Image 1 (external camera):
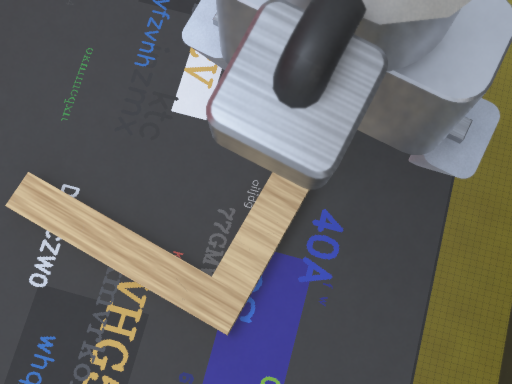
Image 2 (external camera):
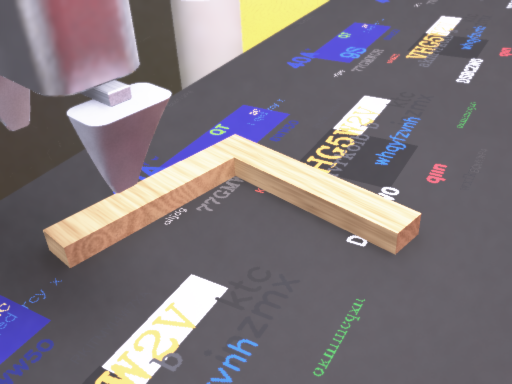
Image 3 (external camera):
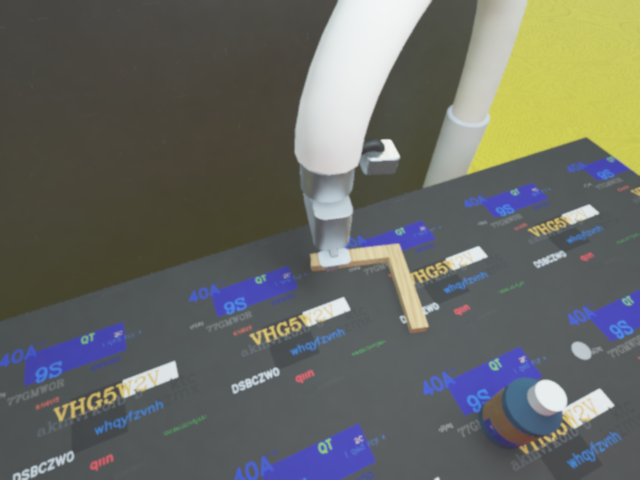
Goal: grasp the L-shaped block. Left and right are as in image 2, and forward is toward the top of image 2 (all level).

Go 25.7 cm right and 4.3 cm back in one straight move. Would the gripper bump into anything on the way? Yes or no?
Yes
